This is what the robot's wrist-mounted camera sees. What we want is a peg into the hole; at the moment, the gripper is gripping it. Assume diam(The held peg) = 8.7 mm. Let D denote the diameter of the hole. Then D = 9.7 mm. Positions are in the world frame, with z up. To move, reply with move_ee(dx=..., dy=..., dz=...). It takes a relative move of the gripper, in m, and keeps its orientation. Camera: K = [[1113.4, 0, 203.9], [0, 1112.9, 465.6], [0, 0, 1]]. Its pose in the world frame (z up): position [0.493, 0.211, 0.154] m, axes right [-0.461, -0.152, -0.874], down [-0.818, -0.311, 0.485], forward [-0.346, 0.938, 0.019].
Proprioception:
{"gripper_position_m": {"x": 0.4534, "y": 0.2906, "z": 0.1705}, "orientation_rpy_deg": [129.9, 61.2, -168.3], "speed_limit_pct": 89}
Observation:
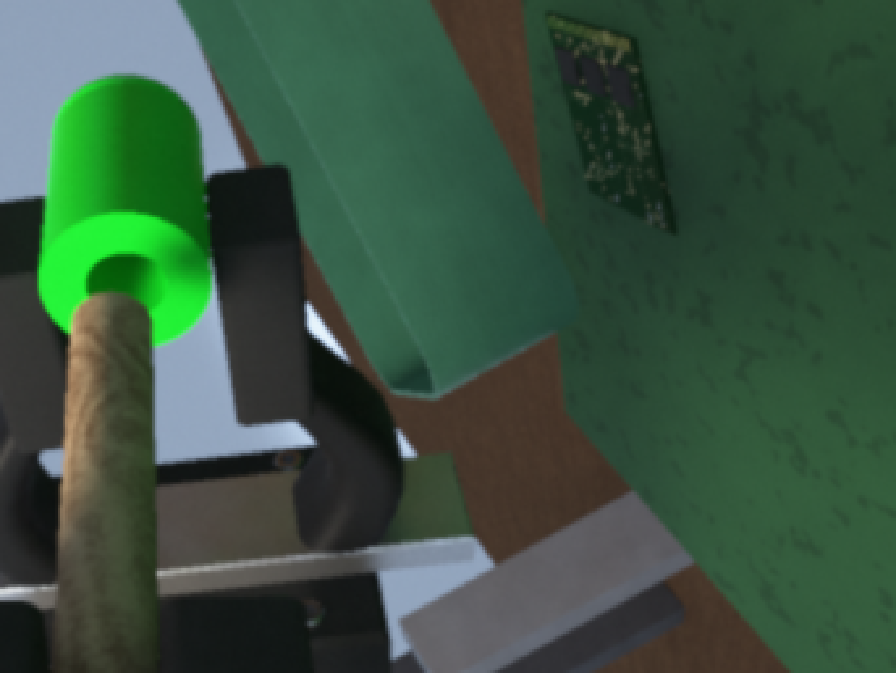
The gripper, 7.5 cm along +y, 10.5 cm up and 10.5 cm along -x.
move_ee(dx=-0.1050, dy=0.0750, dz=0.1050)
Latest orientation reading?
[129.9, 61.2, -168.3]
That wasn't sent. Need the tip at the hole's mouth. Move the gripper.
move_ee(dx=0.0001, dy=0.0120, dz=-0.0030)
